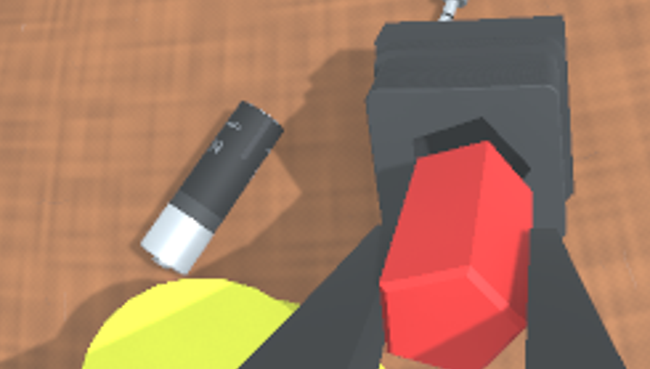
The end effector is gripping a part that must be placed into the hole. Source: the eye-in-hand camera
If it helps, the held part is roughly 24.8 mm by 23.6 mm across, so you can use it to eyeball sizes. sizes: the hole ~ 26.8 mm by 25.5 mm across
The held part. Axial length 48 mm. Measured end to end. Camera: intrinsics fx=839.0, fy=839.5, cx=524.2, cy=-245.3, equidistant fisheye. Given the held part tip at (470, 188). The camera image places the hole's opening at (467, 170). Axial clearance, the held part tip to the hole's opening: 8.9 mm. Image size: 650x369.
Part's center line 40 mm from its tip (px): (451, 298)
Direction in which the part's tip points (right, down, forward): [0.02, 0.00, 1.00]
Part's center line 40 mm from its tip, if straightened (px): (451, 298)
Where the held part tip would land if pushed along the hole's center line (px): (473, 169)
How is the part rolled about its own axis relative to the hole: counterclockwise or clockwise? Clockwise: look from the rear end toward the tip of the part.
Clockwise
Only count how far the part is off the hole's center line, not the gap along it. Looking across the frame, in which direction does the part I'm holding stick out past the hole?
To the right.
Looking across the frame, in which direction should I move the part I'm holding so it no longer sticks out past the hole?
To the left.
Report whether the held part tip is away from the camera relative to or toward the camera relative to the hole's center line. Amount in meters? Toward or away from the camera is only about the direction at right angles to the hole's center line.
Toward, 0.0006 m
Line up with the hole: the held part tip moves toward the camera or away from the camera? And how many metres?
Away, 0.0006 m
